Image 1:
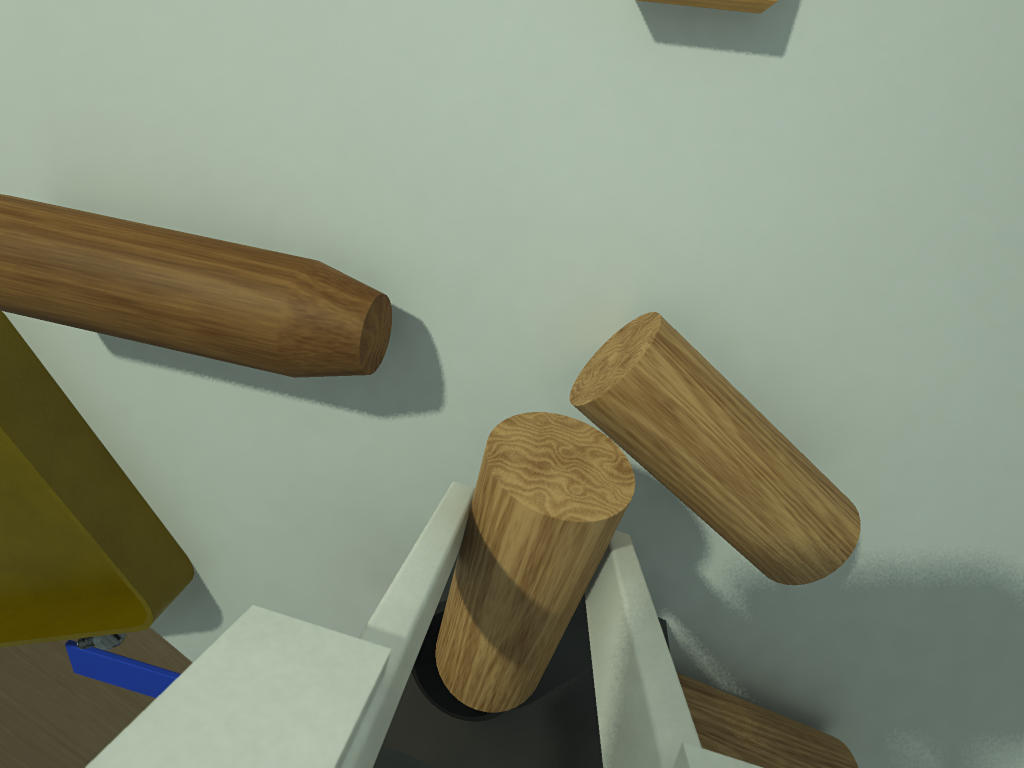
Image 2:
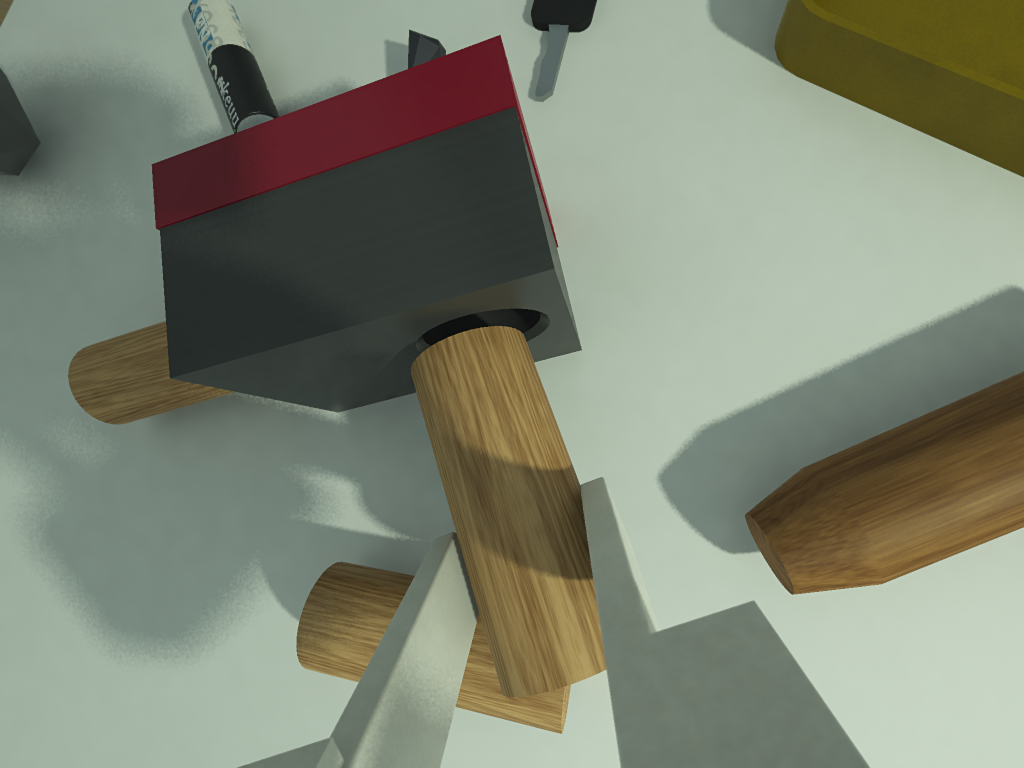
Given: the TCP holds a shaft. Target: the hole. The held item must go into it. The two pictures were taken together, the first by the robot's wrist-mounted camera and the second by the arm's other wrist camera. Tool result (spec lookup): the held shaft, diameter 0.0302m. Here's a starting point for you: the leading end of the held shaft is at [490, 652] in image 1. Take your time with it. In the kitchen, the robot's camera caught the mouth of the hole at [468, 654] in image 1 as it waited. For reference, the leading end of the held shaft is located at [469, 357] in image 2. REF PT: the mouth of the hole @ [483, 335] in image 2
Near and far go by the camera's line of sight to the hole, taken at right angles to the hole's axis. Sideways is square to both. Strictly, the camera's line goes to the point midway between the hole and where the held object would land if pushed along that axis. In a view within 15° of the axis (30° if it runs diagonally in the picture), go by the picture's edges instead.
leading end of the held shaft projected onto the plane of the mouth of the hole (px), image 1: [484, 661]
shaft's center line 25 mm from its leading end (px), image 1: [509, 600]
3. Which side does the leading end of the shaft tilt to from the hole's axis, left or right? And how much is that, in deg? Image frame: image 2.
left, 7°
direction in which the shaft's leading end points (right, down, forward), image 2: [-0.32, -0.89, 0.32]
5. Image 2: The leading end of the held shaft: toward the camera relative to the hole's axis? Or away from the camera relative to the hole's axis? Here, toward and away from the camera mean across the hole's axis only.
away
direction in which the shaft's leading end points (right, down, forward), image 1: [-0.21, 0.81, 0.55]
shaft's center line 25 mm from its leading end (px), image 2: [499, 449]
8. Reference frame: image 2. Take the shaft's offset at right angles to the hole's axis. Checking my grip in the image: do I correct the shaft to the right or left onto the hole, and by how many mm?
Right, 5 mm
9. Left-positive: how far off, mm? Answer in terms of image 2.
5 mm
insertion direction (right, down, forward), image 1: [-0.37, 0.80, 0.47]
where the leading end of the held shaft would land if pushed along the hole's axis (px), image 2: [465, 340]
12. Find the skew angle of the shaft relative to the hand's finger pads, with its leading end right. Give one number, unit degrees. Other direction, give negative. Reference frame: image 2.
0
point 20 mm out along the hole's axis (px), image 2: [499, 411]
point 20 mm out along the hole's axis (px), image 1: [493, 611]
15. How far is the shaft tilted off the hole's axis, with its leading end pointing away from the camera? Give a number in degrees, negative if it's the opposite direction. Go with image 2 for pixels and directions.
7
